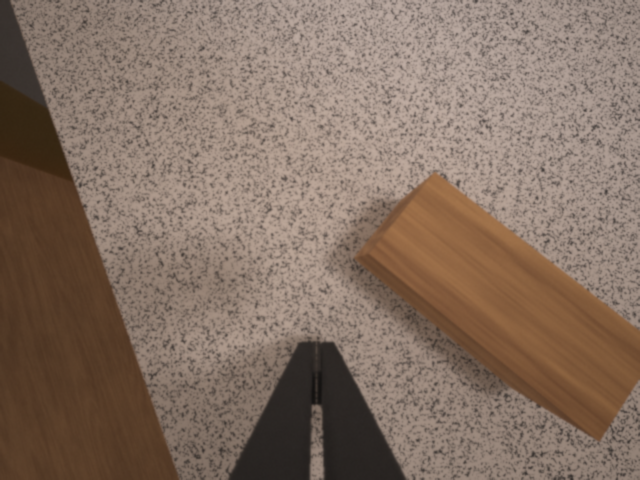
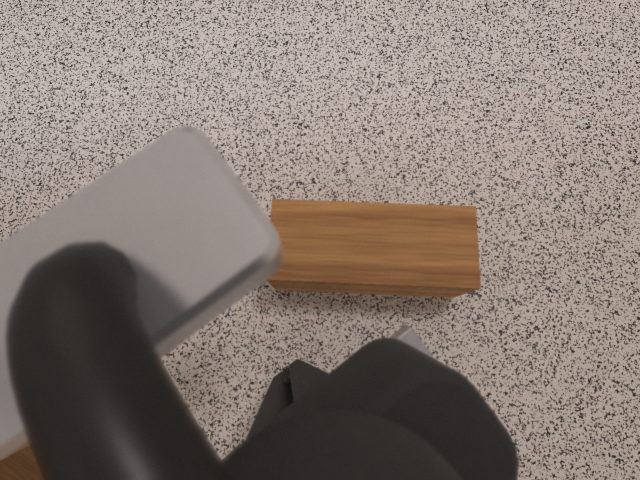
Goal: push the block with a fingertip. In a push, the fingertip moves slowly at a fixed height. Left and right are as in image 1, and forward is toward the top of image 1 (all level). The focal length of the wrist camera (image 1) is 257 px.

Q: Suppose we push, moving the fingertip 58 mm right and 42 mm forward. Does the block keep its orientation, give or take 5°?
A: No.
